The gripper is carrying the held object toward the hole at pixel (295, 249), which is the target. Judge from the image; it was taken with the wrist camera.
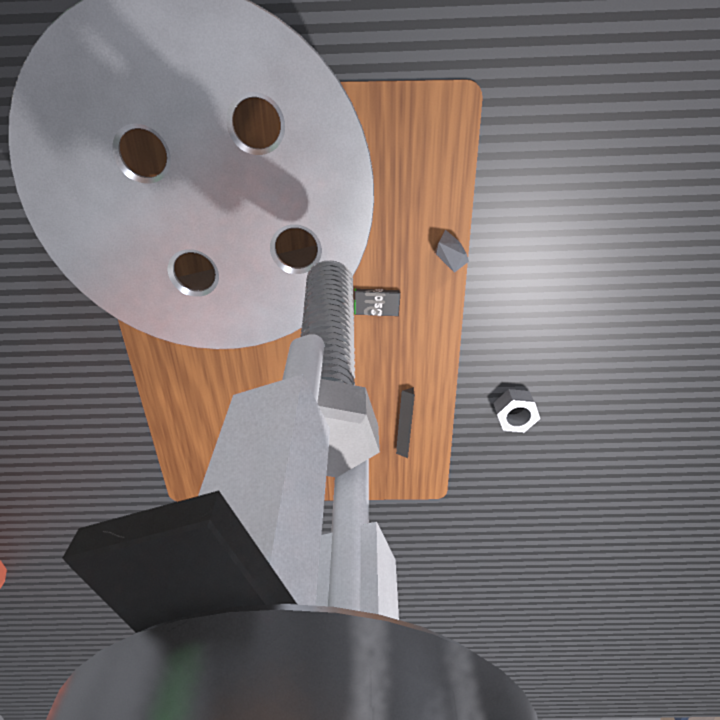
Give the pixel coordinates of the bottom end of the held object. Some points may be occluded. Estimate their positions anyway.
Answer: (329, 279)
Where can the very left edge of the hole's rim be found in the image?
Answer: (274, 244)
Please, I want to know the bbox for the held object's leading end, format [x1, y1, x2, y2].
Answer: [308, 260, 351, 296]
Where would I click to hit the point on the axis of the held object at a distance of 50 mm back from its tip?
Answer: (326, 359)
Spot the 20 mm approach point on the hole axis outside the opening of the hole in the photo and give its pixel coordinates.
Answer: (291, 265)
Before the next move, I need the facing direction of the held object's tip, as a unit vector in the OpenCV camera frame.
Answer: [-0.02, -0.68, 0.73]
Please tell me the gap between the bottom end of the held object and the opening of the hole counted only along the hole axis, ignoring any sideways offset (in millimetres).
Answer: 41.8 mm
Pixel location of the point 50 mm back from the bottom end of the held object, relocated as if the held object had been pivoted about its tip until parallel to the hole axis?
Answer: (321, 338)
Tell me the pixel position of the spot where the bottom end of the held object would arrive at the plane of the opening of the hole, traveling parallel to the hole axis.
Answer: (334, 244)
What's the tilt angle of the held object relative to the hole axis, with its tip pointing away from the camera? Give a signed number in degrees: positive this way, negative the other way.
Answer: -10
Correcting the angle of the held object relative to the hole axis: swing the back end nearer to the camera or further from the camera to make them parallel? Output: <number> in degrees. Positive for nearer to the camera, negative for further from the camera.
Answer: 10
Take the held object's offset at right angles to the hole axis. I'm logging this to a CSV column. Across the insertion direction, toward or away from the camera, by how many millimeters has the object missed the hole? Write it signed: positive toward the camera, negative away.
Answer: 7.4
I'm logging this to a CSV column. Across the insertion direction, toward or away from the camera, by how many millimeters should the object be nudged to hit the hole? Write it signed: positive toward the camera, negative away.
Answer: -7.4
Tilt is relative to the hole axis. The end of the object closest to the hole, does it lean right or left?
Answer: It leans left.
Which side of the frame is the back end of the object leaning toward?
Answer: Right
